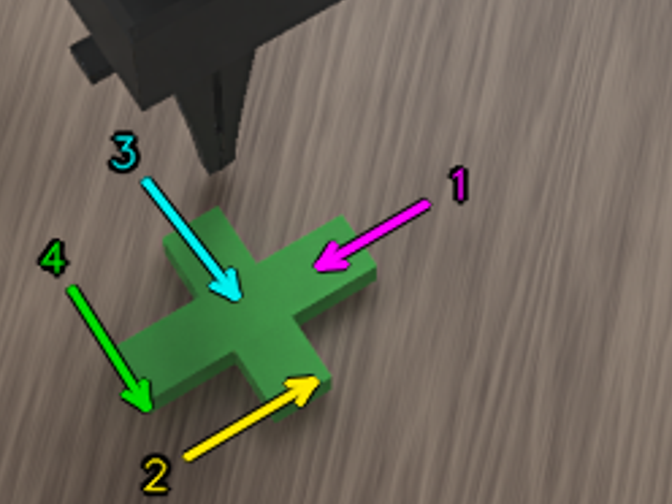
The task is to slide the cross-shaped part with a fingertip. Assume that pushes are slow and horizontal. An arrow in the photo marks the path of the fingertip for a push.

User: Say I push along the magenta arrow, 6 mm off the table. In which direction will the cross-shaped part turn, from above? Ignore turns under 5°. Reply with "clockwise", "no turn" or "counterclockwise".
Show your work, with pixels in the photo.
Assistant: The push goes from [425, 204] to [320, 265].
In the photo, it goes mostly left.
The center of mass is at [246, 313].
The push's line passes through the center of mass.
Pushing left, through the center of mass, slides it with almost no turn.
Answer: no turn
